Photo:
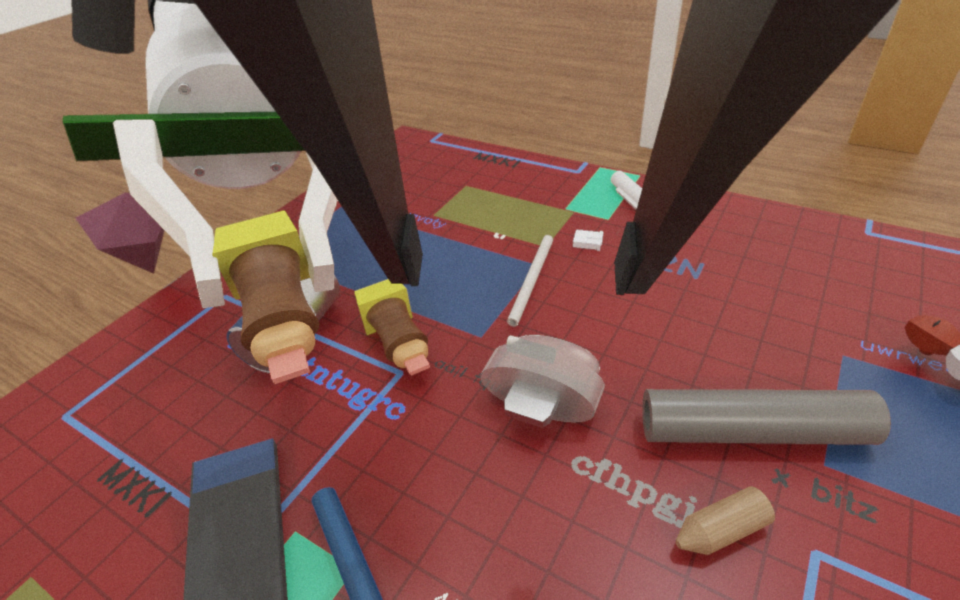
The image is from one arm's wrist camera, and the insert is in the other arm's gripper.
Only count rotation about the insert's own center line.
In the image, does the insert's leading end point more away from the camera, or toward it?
Toward
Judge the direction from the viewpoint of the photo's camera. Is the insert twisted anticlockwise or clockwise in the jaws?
Anticlockwise
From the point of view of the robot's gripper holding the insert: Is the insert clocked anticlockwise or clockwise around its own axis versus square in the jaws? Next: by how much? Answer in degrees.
12° clockwise
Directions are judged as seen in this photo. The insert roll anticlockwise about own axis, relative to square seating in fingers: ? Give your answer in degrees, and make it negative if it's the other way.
12
